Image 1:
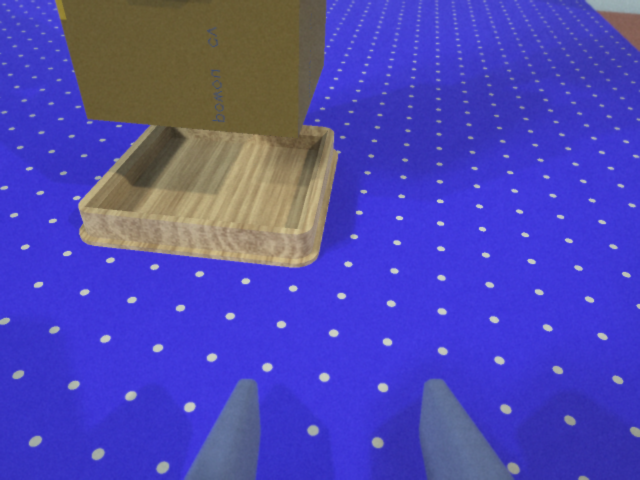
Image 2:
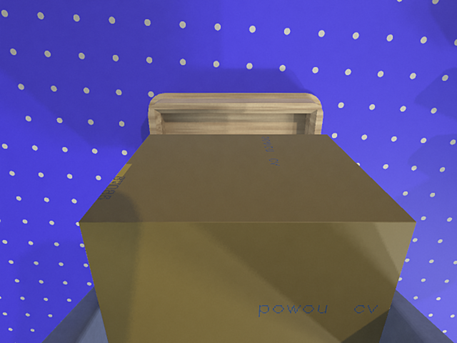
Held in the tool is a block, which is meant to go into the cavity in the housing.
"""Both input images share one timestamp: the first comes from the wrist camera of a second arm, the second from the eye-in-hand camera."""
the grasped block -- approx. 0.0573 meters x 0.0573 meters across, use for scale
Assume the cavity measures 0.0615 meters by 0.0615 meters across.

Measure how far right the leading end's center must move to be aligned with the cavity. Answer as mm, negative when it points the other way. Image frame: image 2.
0
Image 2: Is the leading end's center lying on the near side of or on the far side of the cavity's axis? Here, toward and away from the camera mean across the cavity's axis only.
near side
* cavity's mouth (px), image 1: (222, 163)
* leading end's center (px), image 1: (221, 88)
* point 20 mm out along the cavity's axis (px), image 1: (217, 107)
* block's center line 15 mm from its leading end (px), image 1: (216, 38)
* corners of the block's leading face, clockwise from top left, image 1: (87, 119), (166, 52), (324, 65), (298, 138)
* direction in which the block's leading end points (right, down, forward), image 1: [-0.04, 0.79, 0.62]
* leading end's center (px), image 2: (237, 210)
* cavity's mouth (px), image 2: (234, 182)
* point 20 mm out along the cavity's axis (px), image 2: (236, 205)
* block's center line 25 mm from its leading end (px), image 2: (239, 255)
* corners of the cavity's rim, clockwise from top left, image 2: (159, 114), (311, 114), (297, 239), (171, 239)
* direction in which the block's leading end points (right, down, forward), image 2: [0.00, -0.42, 0.91]
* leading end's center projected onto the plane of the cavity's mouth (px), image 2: (235, 179)
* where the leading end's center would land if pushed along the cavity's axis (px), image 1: (228, 164)
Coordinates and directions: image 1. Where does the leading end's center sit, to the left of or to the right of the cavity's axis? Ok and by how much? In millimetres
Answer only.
2 mm right
